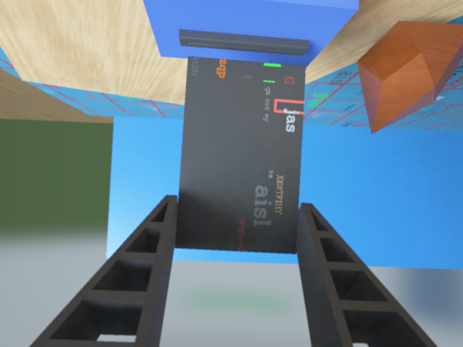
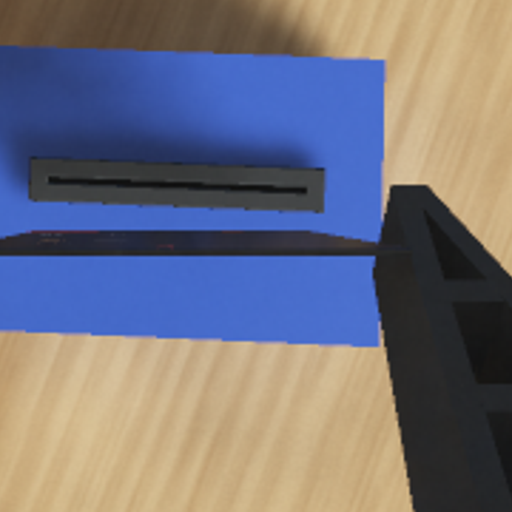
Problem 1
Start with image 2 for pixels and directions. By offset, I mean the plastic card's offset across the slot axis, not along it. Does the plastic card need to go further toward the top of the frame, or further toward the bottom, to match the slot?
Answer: Further toward the top
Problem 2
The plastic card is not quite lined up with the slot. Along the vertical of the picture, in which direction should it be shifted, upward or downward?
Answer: Upward
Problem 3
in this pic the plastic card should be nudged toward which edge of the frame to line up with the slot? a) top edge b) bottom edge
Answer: a
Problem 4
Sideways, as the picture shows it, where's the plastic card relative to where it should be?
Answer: Too far left
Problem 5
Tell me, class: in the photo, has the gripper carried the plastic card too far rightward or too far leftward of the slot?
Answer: It has carried it too far leftward.
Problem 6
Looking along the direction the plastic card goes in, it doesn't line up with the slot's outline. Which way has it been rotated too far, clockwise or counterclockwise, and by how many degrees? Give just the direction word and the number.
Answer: counterclockwise 2
